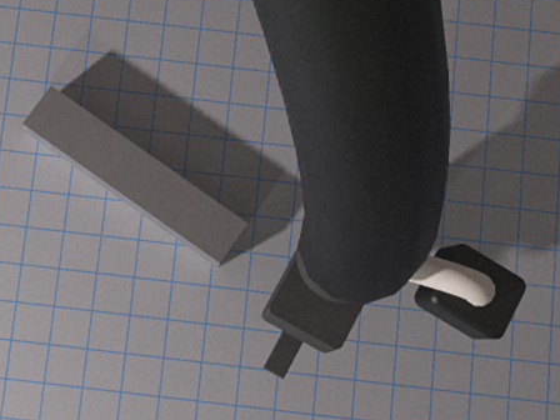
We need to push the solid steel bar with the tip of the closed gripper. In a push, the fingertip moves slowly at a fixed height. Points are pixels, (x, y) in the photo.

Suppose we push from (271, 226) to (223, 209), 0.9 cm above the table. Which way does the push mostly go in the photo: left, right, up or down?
left

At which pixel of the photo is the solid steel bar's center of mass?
(134, 176)

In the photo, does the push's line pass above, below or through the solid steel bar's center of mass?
Through it

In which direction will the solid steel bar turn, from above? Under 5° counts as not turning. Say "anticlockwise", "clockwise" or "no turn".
no turn
